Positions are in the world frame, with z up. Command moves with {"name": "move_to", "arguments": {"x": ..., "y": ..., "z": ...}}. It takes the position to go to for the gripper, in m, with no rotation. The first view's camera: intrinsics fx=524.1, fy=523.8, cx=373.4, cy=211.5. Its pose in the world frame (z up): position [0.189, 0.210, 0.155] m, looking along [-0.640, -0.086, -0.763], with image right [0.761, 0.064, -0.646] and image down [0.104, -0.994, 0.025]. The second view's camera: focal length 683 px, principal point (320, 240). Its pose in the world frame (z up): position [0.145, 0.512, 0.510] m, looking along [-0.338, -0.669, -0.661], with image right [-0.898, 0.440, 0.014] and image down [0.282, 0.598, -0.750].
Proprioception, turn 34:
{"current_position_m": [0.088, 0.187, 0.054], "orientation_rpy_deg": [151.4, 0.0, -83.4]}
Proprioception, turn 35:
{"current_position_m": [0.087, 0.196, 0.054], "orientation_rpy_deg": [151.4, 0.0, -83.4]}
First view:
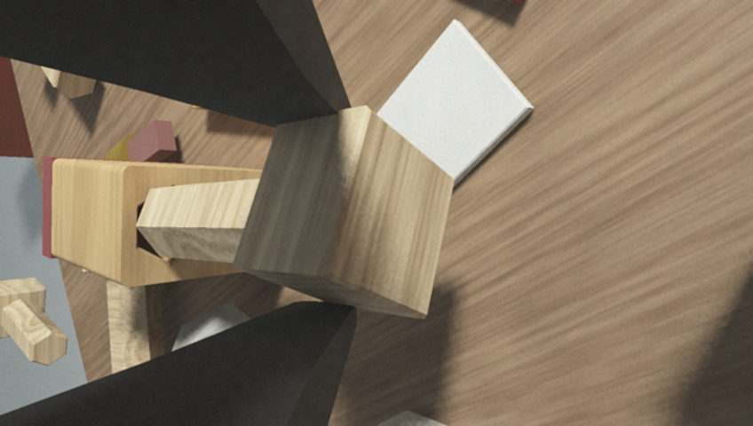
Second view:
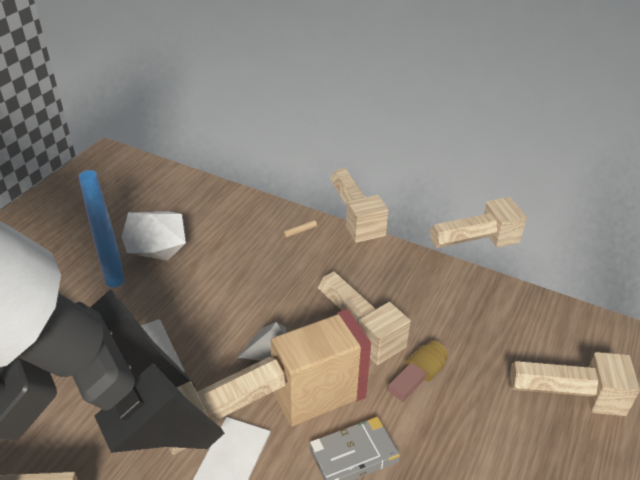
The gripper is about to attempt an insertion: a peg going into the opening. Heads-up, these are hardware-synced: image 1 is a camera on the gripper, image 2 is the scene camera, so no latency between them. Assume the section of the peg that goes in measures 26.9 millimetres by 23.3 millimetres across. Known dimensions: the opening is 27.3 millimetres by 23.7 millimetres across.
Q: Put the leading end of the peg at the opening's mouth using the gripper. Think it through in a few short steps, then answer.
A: Now at [0.087, 0.196, 0.054]
Move by [-0.003, -0.003, -0.002]
x: 0.087 - 0.003 = 0.084
y: 0.196 - 0.003 = 0.193
z: 0.054 - 0.002 = 0.052
So: {"name": "move_to", "arguments": {"x": 0.084, "y": 0.193, "z": 0.052}}
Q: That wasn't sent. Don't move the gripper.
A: {"name": "move_to", "arguments": {"x": 0.087, "y": 0.196, "z": 0.054}}
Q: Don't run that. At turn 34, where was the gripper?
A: [0.088, 0.187, 0.054]
